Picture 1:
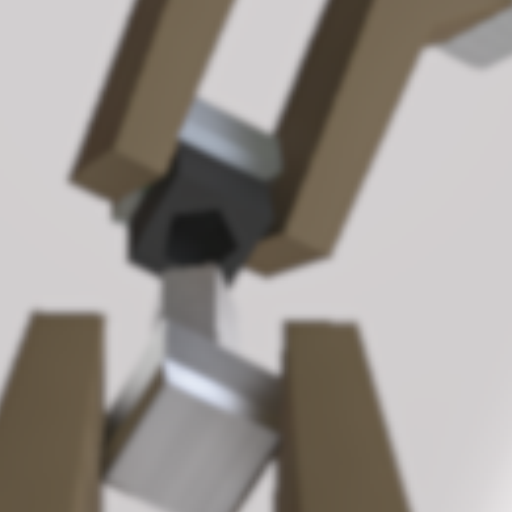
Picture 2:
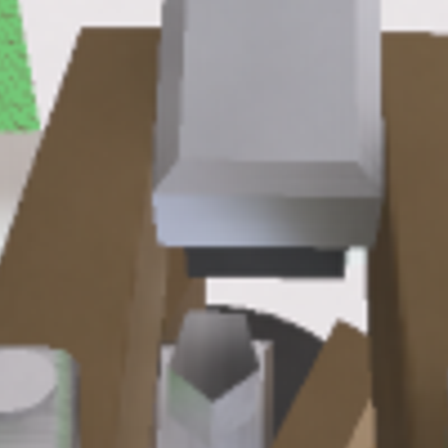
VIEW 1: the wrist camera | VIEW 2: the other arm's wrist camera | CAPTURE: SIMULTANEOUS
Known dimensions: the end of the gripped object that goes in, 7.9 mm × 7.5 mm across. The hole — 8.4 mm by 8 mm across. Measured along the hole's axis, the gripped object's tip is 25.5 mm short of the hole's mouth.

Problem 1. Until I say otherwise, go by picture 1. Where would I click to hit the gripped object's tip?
(193, 302)
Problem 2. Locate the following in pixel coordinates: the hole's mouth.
(199, 241)
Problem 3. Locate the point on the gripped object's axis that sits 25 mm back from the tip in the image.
(192, 451)
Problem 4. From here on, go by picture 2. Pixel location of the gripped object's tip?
(214, 352)
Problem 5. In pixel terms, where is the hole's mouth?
(267, 199)
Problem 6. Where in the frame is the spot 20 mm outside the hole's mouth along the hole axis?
(265, 279)
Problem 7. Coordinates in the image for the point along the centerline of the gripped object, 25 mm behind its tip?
(209, 420)
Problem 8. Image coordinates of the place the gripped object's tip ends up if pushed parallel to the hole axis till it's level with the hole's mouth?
(208, 260)
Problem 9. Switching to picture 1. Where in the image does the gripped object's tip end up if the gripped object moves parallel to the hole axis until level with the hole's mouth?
(186, 188)
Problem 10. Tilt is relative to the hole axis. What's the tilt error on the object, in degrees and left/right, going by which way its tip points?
2° right
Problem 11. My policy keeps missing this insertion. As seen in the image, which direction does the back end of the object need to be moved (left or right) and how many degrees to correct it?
Right, 2 degrees
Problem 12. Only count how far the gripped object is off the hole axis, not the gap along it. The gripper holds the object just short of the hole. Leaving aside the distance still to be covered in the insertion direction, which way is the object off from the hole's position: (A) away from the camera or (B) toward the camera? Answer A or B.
B
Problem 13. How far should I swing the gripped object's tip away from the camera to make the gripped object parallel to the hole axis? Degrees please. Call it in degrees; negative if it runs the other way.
-1
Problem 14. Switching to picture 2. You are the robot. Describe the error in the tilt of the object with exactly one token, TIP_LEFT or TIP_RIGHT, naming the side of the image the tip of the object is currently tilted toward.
TIP_RIGHT
